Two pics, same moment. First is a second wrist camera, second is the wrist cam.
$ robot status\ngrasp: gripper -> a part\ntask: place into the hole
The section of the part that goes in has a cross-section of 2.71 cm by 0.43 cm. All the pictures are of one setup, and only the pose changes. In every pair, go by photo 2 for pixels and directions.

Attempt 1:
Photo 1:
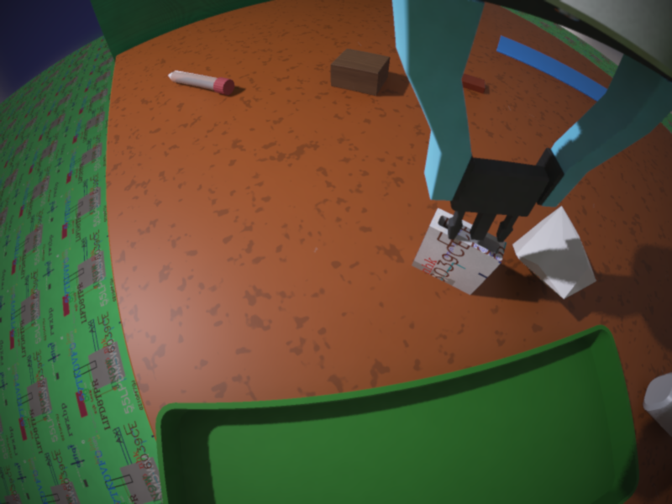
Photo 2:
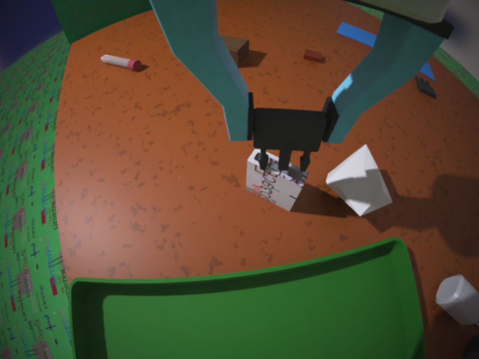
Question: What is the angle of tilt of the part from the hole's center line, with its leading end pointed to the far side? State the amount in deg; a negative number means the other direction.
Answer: -1
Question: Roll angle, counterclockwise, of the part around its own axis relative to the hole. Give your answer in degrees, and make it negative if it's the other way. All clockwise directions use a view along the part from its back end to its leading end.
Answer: +24
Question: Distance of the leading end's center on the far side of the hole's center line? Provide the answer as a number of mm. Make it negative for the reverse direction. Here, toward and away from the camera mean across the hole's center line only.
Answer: -0.9
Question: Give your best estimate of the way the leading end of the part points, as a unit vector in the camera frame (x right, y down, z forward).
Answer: [0.07, 0.53, 0.85]

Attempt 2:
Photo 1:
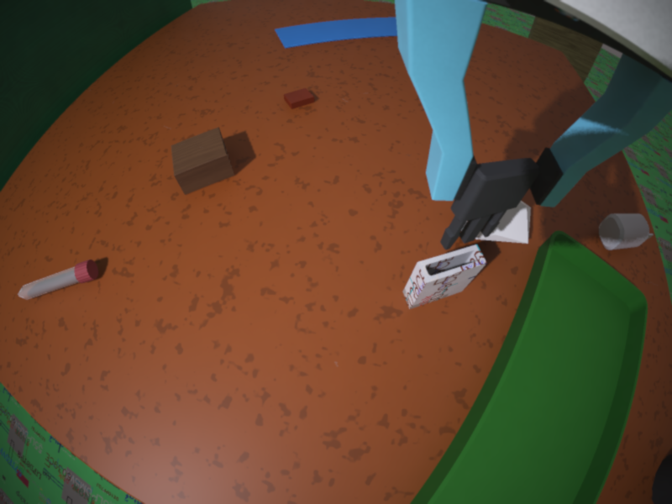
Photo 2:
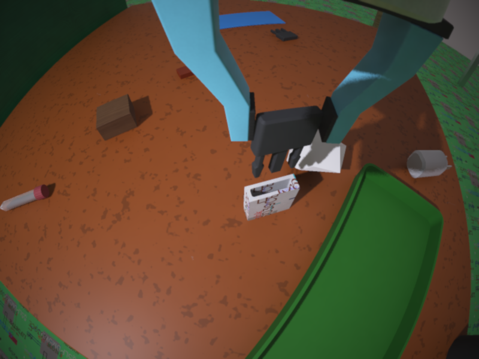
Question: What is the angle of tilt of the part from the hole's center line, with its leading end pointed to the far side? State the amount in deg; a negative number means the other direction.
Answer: -7
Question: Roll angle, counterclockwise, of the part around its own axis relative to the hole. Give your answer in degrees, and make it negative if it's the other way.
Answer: +4
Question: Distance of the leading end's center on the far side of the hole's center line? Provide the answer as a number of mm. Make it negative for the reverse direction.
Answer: -1.2
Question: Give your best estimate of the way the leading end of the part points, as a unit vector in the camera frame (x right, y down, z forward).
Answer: [-0.09, 0.56, 0.82]

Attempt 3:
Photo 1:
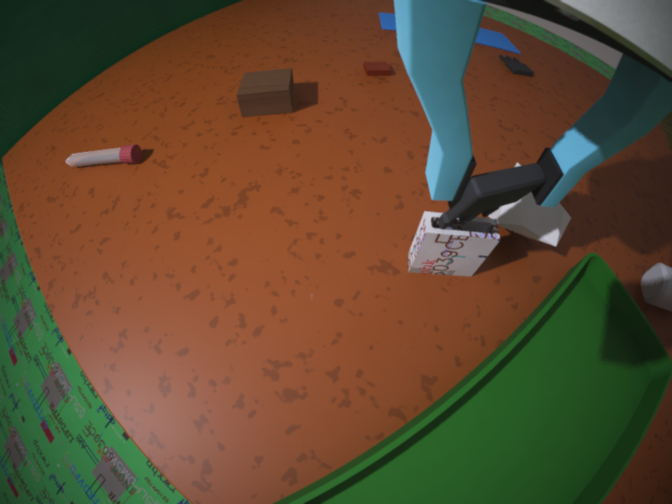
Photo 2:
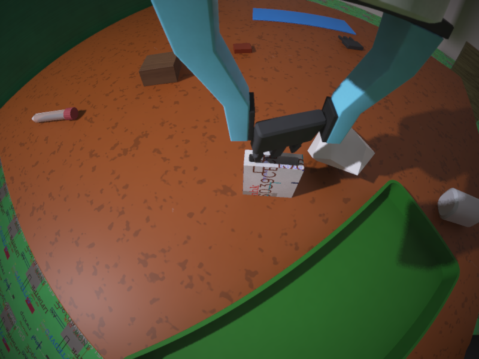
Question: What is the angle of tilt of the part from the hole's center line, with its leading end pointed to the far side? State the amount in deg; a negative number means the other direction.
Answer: +16
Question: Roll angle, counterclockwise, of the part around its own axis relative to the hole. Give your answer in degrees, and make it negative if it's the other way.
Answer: +22
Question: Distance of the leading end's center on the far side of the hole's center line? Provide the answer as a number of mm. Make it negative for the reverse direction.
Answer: +2.6
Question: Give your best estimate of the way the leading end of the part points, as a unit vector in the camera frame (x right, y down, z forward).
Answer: [-0.05, 0.23, 0.97]

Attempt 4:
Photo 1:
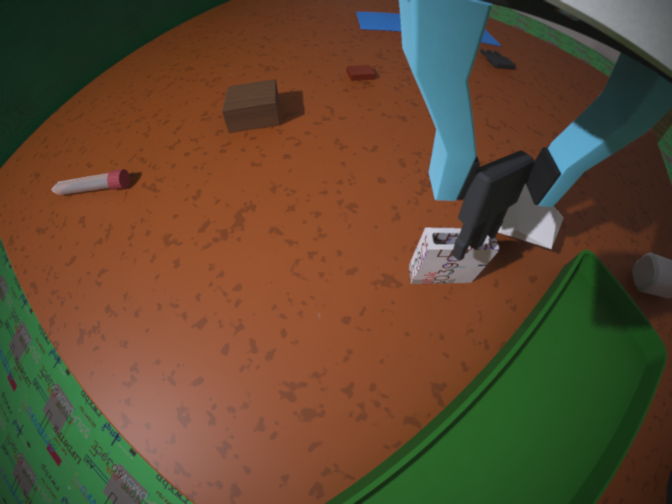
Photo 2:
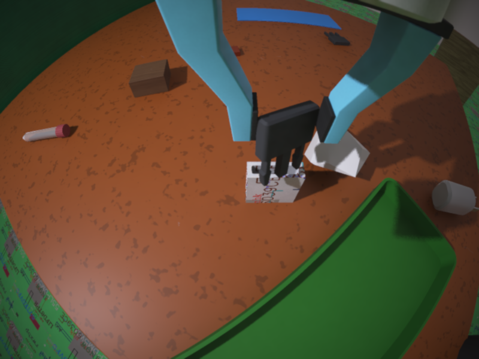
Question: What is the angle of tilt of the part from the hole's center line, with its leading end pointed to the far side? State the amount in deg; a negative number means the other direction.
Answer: -12
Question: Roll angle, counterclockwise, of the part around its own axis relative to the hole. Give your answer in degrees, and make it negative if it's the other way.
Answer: +32
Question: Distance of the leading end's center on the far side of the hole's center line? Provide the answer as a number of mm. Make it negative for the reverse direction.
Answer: -7.3
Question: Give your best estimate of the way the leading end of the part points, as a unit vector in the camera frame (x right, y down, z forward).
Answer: [0.01, 0.66, 0.75]

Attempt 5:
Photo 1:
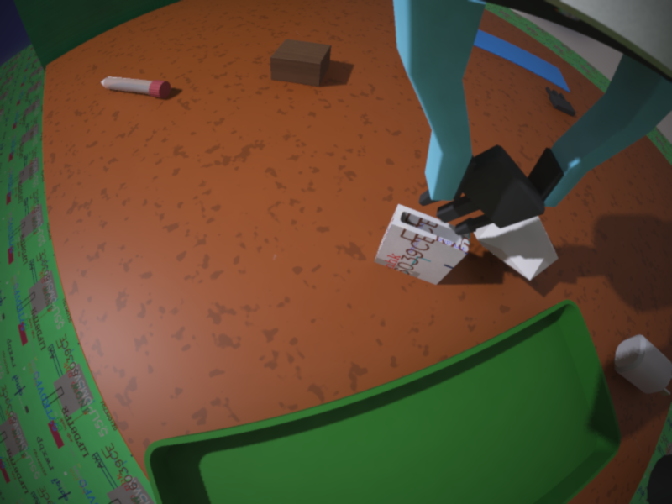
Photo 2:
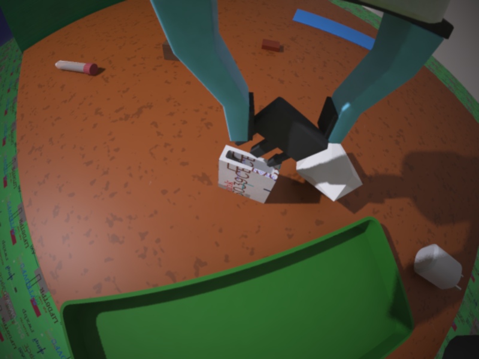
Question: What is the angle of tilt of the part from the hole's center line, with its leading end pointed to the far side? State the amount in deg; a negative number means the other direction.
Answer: +4
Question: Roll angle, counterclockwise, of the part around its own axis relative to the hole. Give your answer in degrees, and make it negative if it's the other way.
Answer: +1
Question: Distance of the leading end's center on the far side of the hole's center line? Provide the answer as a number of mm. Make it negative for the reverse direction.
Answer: +2.2
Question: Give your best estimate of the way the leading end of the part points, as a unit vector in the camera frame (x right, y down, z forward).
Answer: [-0.50, 0.23, 0.84]
